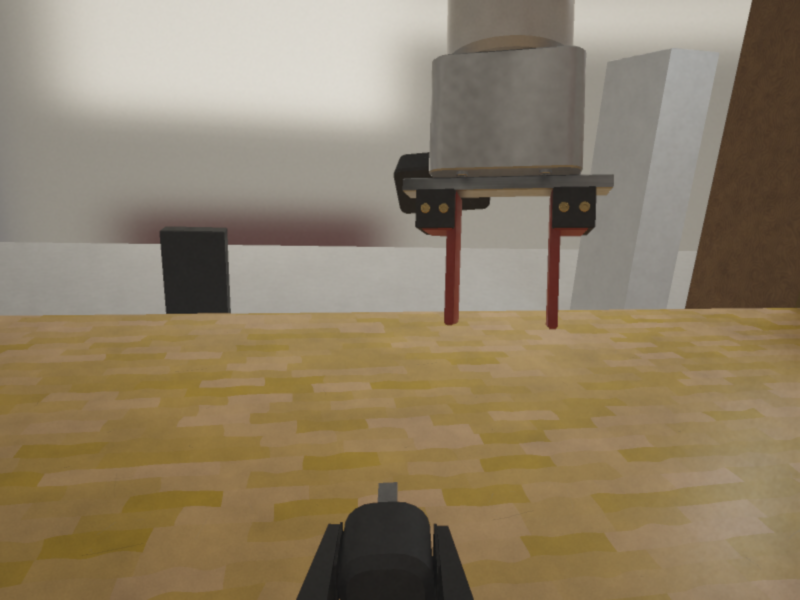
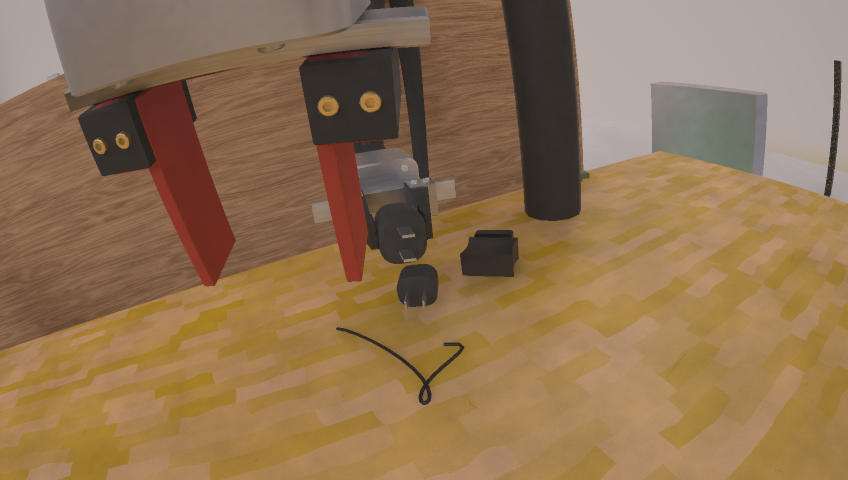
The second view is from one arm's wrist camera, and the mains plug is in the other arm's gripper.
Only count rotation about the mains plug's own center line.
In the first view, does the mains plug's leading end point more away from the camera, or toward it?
Away
